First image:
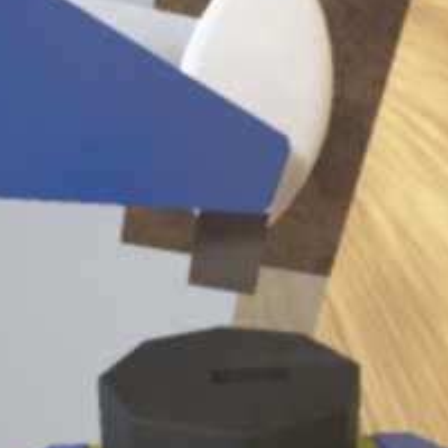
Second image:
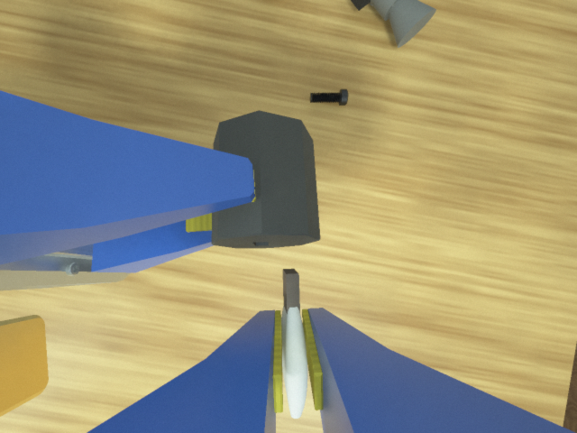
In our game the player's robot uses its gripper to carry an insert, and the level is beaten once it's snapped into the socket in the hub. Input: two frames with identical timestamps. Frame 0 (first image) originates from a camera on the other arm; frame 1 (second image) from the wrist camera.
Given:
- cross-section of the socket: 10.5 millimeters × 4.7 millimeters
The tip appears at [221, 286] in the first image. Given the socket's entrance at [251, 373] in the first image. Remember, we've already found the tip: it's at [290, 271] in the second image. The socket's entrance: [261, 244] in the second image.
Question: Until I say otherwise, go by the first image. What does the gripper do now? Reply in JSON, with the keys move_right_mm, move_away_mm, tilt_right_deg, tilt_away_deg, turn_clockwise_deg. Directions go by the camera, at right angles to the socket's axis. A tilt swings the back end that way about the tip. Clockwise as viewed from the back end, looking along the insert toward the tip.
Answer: {"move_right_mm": 4.0, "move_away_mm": -9.0, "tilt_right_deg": -11, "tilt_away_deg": 0, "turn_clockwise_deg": -6}
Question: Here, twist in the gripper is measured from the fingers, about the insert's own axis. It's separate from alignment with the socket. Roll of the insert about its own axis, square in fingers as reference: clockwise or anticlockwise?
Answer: Clockwise
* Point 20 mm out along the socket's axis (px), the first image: [249, 225]
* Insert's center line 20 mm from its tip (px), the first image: [244, 148]
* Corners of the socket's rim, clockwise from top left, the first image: [211, 368], [287, 364], [293, 378], [213, 382]
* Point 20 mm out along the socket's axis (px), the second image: [262, 305]
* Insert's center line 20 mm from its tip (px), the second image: [292, 334]
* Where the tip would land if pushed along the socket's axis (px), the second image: [288, 241]
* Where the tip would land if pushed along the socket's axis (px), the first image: [222, 348]
